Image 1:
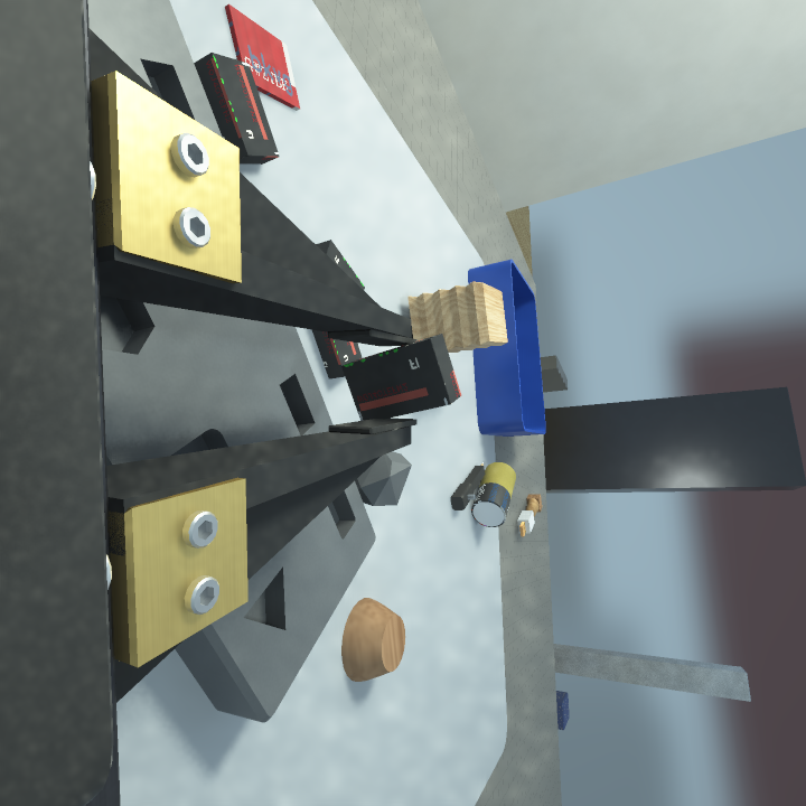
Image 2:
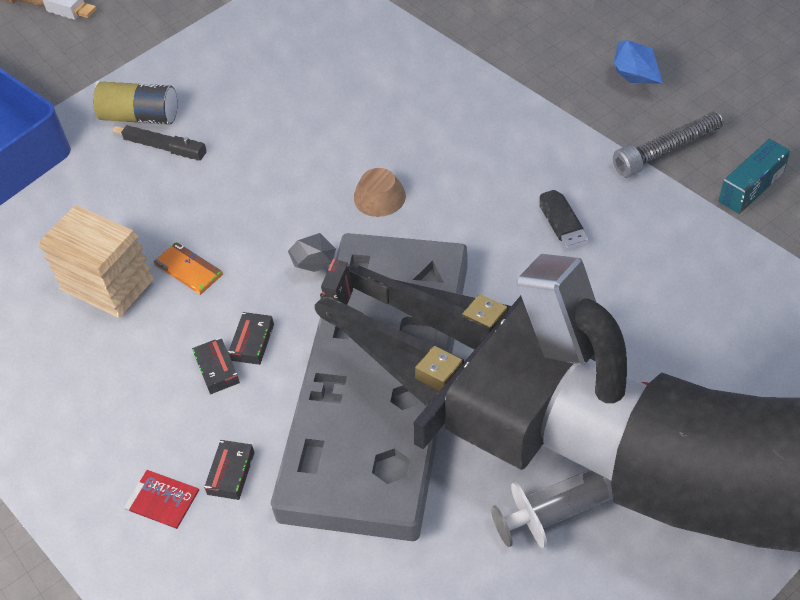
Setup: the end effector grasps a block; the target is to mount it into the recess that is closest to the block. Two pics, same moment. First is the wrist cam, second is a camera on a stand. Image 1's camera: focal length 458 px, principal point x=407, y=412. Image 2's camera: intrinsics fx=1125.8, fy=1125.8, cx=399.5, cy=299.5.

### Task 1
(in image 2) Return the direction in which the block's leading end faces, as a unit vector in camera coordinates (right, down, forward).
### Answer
[0.06, 0.50, 0.86]
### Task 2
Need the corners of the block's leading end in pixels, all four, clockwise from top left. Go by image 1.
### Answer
x=341, y=366, x=356, y=359, x=375, y=415, x=361, y=424
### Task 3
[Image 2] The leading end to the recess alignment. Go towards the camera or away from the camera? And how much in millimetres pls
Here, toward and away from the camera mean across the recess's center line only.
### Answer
Away, 2.6 mm
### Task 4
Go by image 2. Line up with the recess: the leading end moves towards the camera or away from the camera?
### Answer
Away
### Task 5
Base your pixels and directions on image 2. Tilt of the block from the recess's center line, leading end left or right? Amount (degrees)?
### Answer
Right, 1 degree
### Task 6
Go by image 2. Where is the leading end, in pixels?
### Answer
x=340, y=302
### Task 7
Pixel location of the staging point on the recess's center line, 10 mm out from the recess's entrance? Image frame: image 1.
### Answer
x=323, y=401
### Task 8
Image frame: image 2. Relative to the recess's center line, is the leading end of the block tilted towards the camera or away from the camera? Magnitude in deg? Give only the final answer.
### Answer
Away, 7 degrees
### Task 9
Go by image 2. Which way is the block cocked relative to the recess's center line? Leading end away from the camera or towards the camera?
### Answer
Away
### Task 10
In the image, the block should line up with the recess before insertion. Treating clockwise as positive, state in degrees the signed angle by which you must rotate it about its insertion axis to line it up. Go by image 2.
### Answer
-10°
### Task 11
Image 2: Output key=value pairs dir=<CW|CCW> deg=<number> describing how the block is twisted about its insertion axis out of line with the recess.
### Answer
dir=CW deg=10
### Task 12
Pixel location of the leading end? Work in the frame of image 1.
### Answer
x=359, y=391
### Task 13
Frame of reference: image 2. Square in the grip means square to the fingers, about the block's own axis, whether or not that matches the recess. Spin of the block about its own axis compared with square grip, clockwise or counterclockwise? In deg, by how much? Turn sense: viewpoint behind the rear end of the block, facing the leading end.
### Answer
Counterclockwise, 15 degrees
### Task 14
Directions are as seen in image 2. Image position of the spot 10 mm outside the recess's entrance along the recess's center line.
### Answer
x=341, y=314
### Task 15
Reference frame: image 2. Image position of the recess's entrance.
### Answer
x=343, y=325
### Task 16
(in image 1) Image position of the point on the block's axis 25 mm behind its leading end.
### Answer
x=433, y=371
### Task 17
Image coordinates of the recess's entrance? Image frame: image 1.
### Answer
x=298, y=404
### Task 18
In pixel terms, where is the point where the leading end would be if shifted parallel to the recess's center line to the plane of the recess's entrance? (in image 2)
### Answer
x=344, y=328
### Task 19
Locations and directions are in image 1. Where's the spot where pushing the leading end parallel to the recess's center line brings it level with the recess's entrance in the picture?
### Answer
x=293, y=400
